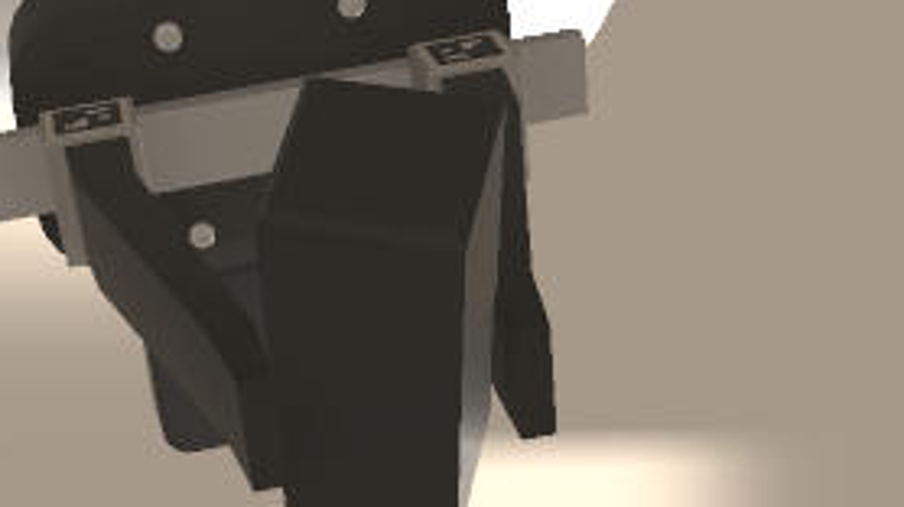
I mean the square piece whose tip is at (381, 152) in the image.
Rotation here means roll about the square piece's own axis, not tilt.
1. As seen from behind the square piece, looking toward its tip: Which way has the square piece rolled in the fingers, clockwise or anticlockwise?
Anticlockwise

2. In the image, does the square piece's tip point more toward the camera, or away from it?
Toward

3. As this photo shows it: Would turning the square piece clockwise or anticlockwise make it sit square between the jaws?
Anticlockwise

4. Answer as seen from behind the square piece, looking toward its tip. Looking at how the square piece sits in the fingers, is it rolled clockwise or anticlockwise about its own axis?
Anticlockwise
